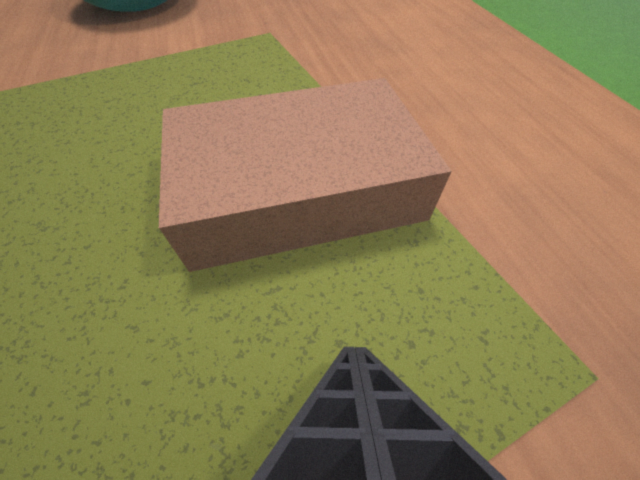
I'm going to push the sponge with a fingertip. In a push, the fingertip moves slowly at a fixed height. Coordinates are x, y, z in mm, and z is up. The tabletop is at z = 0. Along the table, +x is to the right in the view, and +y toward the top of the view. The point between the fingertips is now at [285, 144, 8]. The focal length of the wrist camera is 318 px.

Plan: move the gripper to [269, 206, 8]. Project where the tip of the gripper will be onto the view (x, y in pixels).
[306, 207]

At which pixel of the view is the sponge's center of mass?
[297, 165]

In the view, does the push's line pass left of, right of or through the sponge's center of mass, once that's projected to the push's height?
Through it

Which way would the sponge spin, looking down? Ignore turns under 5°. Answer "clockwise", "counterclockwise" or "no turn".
no turn
